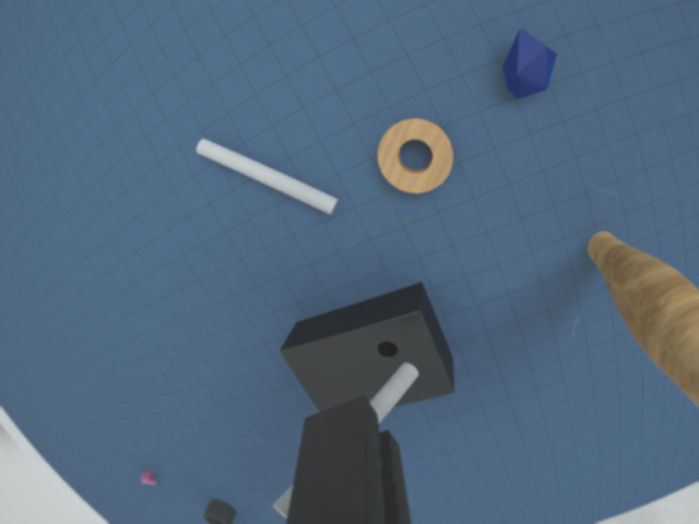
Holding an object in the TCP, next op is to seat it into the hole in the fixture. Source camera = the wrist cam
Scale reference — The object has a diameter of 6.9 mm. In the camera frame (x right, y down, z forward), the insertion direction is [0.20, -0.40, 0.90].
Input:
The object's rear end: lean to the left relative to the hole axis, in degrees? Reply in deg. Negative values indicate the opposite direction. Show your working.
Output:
Tip at [410, 370]
50 mm back along its center line: [317, 476]
If it were straight, that would be at [394, 489]
The difference has a component of 81.0 px to the left
At about 3.64 px/mm, that's 81.0 / 3.64 = 22.3 mm
Its rear end leans asin(22.3 / 50) = 26° that way, so its tip points to the right
=> 26

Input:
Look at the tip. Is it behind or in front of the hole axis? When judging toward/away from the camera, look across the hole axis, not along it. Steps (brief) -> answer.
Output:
Tip at [410, 370], hole at [387, 350]
Gap along the axis ≈ 18.1 mm
Pushed straight in, it lands at [413, 341]
Its miss has a component of 12.8 px toward the viewer
Scale that way ≈ 2.01 px/mm
Offset = 12.8 / 2.01 = 6.4 mm
=> in front

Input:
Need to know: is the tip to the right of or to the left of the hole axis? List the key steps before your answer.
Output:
Tip at [410, 370], hole at [387, 350]
Gap along the axis ≈ 18.1 mm
Pushed straight in, it lands at [413, 341]
Its miss has a component of 24.1 px to the right
Scale that way ≈ 2.5 px/mm
Offset = 24.1 / 2.5 = 9.6 mm
=> right

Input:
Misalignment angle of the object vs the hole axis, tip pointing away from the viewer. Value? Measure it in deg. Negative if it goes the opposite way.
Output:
-15

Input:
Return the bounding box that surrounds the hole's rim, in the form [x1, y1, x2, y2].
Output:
[377, 342, 397, 358]

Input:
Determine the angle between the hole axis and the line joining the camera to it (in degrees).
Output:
37°

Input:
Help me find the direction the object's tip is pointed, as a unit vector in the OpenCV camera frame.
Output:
[0.62, -0.49, 0.61]

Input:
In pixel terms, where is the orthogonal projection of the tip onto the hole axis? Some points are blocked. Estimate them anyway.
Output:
[381, 379]
